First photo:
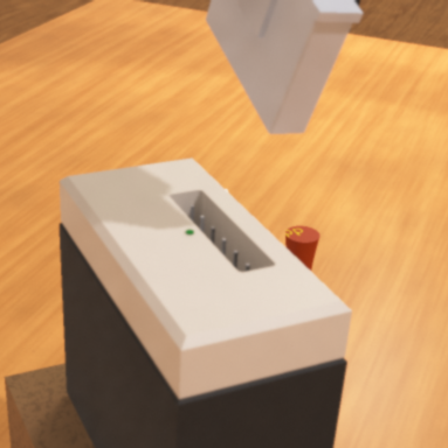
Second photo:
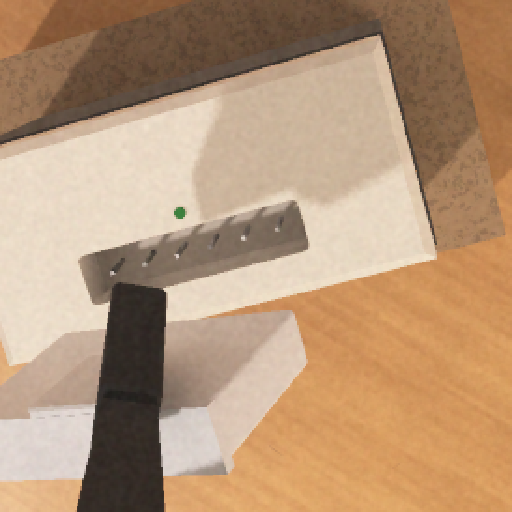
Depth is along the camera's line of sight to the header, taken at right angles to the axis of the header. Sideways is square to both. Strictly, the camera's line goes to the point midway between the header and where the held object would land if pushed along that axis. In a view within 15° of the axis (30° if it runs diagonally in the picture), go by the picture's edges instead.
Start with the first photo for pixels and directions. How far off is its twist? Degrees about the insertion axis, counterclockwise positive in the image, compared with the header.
-2.0
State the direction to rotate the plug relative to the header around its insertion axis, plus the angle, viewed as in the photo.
counterclockwise, 2.0°
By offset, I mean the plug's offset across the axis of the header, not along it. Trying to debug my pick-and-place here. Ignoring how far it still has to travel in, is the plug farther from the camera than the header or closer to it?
Farther
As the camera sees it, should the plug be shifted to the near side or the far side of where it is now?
the near side
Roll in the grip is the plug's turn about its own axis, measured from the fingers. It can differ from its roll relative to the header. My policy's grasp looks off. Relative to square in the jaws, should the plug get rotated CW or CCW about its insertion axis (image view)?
CW
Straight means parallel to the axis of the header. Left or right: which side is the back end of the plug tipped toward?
Right
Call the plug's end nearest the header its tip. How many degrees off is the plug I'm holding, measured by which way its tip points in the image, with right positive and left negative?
-13.2°
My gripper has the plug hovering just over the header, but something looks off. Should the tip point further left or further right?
Further right.
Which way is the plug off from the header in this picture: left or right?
right
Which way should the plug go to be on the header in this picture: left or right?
left
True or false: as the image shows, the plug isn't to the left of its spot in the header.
True
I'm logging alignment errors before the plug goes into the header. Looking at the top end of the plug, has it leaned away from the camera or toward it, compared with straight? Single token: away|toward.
toward
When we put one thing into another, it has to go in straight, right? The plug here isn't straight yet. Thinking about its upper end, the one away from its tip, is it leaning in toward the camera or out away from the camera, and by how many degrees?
In toward the camera, 15.9 degrees.
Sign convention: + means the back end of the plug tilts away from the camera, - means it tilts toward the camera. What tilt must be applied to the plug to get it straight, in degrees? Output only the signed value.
+15.9
